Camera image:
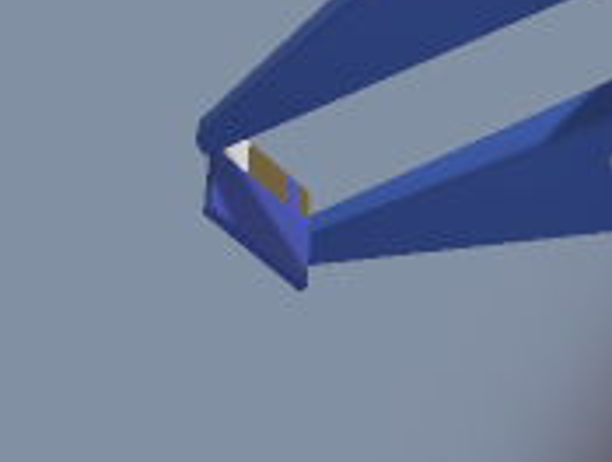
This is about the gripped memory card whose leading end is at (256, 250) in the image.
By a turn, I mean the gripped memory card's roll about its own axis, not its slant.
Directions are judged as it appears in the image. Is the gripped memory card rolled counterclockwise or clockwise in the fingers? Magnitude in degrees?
Counterclockwise, 19°
